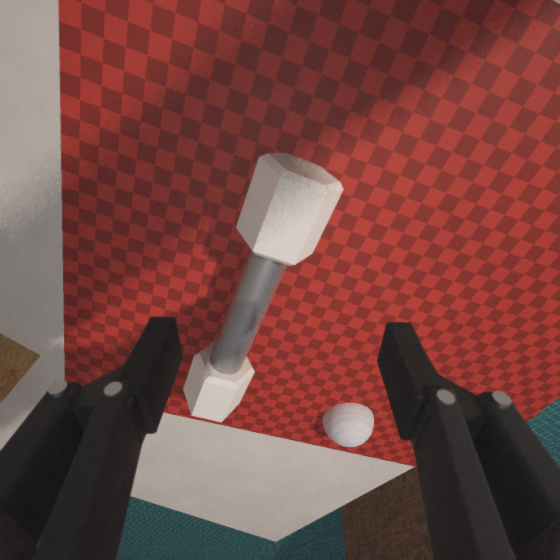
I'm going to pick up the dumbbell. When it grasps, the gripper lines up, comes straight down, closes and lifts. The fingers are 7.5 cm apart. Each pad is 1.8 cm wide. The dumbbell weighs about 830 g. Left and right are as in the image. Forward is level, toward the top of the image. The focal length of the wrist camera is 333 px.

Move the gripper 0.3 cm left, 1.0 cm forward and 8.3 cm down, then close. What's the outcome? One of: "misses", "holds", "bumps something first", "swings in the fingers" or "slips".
swings in the fingers

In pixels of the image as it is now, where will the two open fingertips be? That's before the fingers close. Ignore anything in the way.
(211, 223) and (344, 226)

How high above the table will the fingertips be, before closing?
1.3 cm

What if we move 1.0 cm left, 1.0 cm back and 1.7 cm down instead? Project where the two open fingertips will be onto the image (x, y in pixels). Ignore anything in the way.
(172, 326) and (345, 330)

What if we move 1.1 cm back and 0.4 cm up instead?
(182, 365) and (378, 369)
